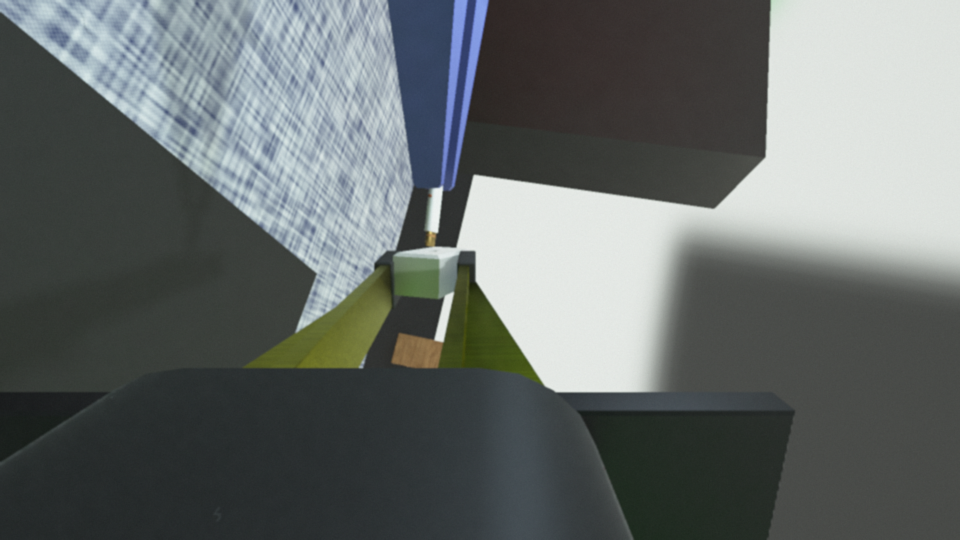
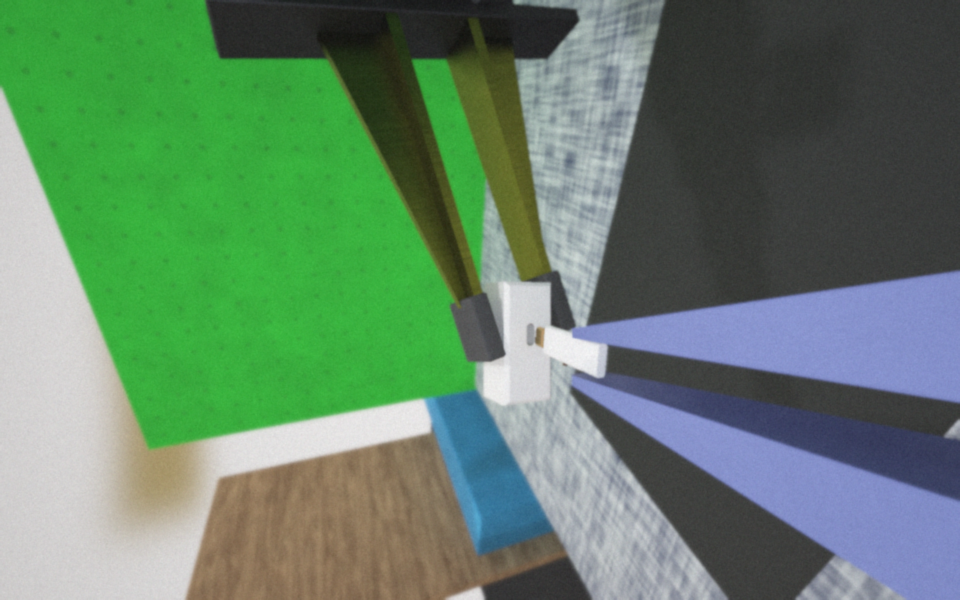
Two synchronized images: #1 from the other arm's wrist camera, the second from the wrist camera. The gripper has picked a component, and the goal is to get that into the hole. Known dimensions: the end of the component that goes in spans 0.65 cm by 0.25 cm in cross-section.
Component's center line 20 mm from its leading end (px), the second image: [575, 350]
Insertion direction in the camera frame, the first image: [-0.04, 0.99, 0.12]

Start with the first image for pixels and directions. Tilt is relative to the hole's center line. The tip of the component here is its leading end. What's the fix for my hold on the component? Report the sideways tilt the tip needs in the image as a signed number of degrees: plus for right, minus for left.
5°
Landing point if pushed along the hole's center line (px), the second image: [535, 335]

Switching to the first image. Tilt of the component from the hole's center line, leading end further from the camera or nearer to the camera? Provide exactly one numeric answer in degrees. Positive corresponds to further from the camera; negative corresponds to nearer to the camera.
-6

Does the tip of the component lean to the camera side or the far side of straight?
It leans to the camera side, by 6°.
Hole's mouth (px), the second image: [531, 334]
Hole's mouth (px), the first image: [433, 250]
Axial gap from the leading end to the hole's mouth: 2 mm
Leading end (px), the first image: [429, 246]
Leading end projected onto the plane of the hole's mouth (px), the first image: [429, 250]
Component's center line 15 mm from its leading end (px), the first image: [433, 209]

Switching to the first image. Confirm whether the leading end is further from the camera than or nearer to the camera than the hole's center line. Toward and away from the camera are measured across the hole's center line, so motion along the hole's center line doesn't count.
Further

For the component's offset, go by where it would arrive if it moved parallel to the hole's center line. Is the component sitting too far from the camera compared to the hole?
Yes
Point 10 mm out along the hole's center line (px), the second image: [548, 337]
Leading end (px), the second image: [538, 335]
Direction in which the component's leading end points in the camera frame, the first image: [-0.11, 0.99, 0.01]

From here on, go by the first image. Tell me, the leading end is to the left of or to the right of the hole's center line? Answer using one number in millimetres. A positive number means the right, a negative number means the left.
-1

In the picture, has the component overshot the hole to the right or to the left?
It has overshot to the left.
